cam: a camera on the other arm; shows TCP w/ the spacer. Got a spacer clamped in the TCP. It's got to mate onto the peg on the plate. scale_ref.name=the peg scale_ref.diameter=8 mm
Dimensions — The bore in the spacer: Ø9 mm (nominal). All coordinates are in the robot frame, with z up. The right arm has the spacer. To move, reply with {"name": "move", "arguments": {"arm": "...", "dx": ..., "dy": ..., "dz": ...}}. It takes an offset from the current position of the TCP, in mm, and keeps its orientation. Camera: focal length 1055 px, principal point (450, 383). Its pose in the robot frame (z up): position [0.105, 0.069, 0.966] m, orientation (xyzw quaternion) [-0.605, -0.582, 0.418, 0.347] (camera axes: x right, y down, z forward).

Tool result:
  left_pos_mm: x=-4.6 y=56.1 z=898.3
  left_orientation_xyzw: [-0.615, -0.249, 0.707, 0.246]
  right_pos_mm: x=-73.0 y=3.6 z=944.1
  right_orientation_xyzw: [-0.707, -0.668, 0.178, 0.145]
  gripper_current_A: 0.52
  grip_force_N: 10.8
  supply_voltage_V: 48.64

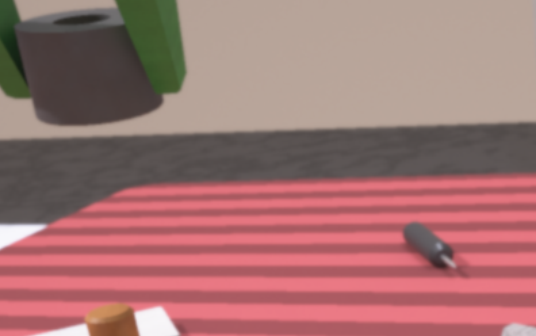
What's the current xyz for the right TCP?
x=-73.0 y=3.6 z=944.1
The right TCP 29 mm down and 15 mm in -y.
{"name": "move", "arguments": {"arm": "right", "dx": 0.0, "dy": -15.0, "dz": -29.0}}
